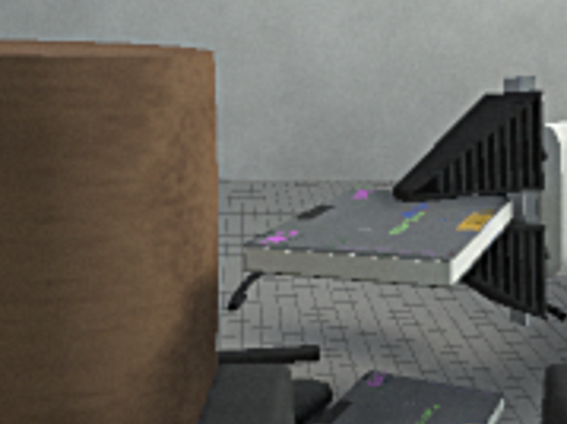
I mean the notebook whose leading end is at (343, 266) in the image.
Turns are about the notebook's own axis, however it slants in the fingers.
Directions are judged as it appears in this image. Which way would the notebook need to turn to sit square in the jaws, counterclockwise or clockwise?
Counterclockwise
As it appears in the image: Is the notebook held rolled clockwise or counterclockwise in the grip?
Clockwise
